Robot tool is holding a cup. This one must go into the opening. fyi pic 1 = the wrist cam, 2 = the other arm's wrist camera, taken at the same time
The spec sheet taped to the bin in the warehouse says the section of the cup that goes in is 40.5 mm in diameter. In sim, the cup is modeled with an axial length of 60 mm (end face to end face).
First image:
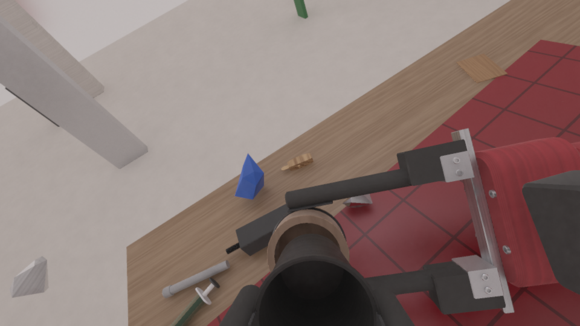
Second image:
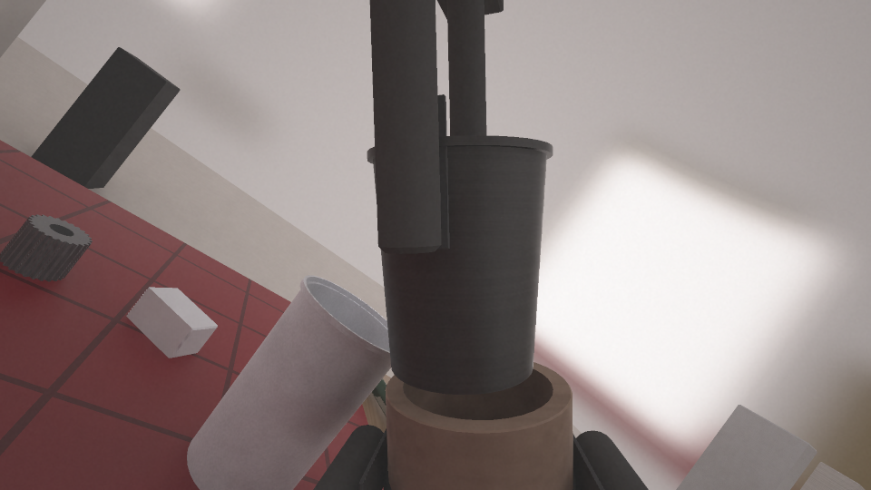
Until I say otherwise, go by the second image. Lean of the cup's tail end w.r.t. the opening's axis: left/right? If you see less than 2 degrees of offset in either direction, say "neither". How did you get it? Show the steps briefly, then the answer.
Leading end at x=461, y=361
50 mm back along its center line: x=458, y=187
If it were straight, that would be at x=457, y=188
The difference has a component of 1.9 px right
At about 3.57 px/mm, that's 1.9 / 3.57 = 0.5 mm
Its tail end leans asin(0.5 / 50) = 1° that way, so its leading end points left
=> neither
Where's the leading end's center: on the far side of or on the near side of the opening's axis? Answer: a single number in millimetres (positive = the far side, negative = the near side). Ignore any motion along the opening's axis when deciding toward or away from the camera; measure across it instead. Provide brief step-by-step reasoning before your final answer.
The second image: leading end at x=461, y=361, opening at x=476, y=382
The first image: leading end at x=311, y=266, opening at x=307, y=256
Let g be the gap along the axis, d the offset away from the second image's camera, and s the offset to the right in the second image
s ≈ -4.3 mm
In the second image it looks 5.8 mm out along the axis: 0.92 g + 0.39 d + 0.01 s = 5.8
In the first image it looks 2.9 mm across the axis (right is positive): -0.96 d - 0.29 s = 2.9
Solving: g = 7.1 mm, d = -1.7 mm
=> -1.7
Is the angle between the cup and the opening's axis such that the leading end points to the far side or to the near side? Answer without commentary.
far side
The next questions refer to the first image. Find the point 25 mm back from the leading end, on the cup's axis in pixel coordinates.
x=313, y=283
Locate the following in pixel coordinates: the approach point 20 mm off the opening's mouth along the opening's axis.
x=306, y=268
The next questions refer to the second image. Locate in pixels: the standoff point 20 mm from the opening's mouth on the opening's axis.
x=475, y=315
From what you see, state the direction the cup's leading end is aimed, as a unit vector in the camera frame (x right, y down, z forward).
[0.02, 1.00, 0.09]
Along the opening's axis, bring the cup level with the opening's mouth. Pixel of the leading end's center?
x=461, y=385
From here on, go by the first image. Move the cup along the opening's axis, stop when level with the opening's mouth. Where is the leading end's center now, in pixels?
x=311, y=262
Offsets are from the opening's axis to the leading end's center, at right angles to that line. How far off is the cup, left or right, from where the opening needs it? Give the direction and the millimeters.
2.8 mm right
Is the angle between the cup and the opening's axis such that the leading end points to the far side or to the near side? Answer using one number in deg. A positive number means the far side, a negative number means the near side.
1
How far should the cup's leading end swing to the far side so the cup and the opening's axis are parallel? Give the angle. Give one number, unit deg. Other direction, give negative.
-1
